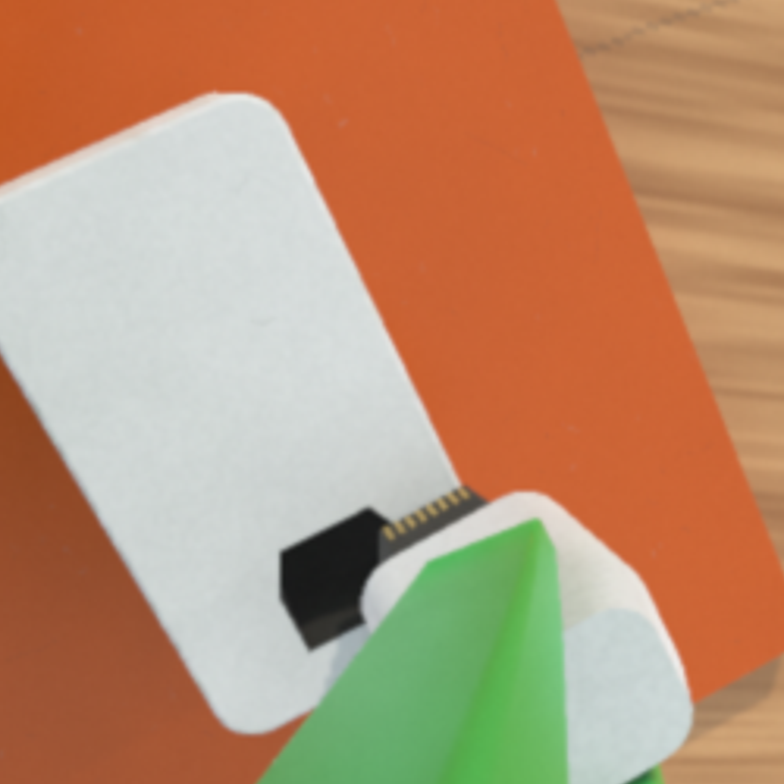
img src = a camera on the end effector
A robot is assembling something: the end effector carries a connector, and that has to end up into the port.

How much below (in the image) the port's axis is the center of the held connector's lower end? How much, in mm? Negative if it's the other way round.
-2.2

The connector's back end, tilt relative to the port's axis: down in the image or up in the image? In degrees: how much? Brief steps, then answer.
Leading end at (444, 550)
30 mm back along its center line: (531, 662)
If it were straight, that would be at (532, 663)
The difference has a component of 1.1 px up in the image
At about 12.7 px/mm, that's 1.1 / 12.7 = 0.1 mm
Its back end leans asin(0.1 / 30) = 0° that way
Final answer: 0°

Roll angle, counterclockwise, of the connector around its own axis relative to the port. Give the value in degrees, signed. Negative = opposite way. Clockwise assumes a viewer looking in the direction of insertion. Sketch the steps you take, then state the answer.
Across its leading end, its midline runs from (384, 583) to (504, 517)
Matched to the port, that would run from (383, 582) to (505, 519)
So it's rolled about 2° counterclockwise
Final answer: +2
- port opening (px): (348, 574)
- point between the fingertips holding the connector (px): (544, 650)
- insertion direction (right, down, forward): [-0.33, -0.26, 0.91]
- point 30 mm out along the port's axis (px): (412, 693)
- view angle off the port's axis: 19°
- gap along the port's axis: 2.3 mm
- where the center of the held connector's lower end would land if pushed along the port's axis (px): (439, 543)
